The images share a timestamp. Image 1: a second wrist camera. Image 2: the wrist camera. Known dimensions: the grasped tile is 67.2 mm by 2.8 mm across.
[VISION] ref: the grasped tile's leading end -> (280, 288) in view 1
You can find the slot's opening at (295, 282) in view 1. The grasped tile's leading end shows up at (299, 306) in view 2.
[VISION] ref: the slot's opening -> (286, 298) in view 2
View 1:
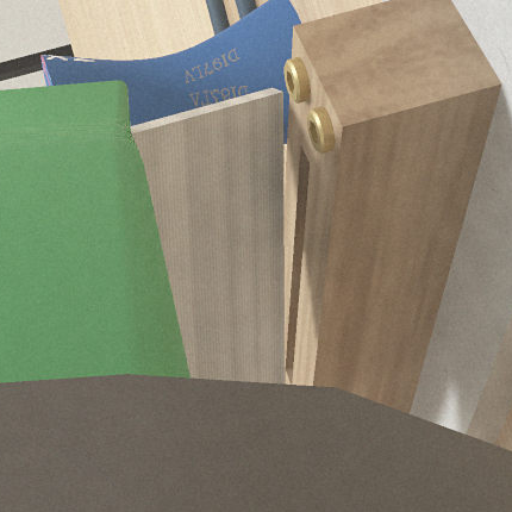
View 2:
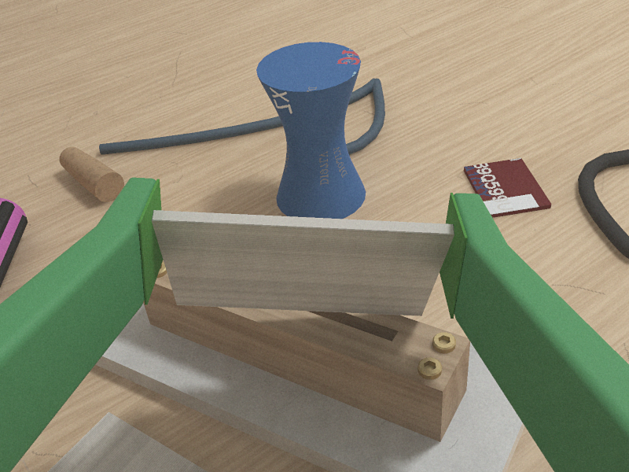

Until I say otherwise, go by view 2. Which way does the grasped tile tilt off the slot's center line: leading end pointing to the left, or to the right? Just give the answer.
Left

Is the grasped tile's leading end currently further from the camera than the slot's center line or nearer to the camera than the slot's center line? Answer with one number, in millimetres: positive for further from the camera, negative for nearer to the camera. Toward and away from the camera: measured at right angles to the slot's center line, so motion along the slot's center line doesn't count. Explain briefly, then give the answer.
View 2: leading end at (299, 306), slot at (286, 298)
View 1: leading end at (280, 288), slot at (295, 282)
Let g be the gap along the axis, d the offset away from view 2's camera, and s the offset to the right in view 2
s ≈ 3.2 mm
In view 2 it looks -2.7 mm out along the axis: 0.71 g + 0.7 d - 0.01 s = -2.7
In view 1 it looks 2.7 mm out along the axis: 0.98 g + 0.2 d - 0.08 s = 2.7
Solving: g = 4.8 mm, d = -8.7 mm
So: -8.7

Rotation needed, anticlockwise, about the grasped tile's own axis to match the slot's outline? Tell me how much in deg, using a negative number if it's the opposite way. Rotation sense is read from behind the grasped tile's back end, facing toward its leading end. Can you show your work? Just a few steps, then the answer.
Across its leading end, its midline runs from (178, 300) to (420, 311)
Matched to the slot, that would run from (197, 252) to (409, 364)
So it's rolled about 27° anticlockwise
So: -27

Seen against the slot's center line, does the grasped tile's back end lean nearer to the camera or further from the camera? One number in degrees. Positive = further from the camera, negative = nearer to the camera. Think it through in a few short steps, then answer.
If it were straight, the grasped tile would be seen about 45° from end-on
It's seen about 24° from end-on
Its back end leans 45 - 24 = 21° nearer to the camera, so its leading end points further from the camera
So: -21

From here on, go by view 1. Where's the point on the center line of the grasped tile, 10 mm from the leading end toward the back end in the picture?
(230, 306)

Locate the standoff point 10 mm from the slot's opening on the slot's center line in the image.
(240, 297)

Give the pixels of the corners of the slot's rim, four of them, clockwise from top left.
(300, 144), (309, 163), (291, 386), (285, 369)

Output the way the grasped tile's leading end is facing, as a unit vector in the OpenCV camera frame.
[0.87, -0.31, 0.38]

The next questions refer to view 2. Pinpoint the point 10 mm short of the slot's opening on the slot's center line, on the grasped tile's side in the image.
(283, 272)

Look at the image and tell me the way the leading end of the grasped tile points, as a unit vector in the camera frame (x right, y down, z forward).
[-0.04, 0.49, 0.87]

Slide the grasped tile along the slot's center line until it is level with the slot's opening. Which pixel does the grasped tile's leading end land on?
(301, 318)

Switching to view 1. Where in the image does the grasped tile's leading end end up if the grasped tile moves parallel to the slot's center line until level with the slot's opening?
(307, 280)

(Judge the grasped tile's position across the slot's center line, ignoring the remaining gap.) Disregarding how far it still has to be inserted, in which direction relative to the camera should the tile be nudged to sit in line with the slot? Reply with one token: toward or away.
away

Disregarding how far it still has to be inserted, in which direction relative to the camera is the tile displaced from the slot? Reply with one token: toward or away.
toward
